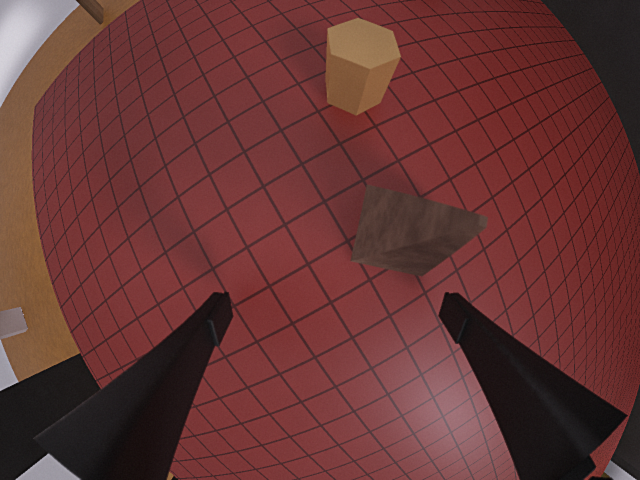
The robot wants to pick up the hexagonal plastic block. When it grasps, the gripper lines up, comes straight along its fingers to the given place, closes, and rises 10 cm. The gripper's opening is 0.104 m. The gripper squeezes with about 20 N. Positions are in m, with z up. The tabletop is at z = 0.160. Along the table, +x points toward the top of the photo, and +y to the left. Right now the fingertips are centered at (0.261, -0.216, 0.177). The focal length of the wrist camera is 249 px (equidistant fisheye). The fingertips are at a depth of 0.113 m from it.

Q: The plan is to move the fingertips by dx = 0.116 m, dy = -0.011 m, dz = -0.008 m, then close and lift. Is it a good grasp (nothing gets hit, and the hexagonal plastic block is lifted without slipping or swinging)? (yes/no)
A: yes

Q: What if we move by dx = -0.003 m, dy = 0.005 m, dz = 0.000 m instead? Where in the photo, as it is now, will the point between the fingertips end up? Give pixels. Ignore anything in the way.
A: (329, 313)

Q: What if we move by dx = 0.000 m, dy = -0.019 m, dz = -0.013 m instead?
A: (374, 300)
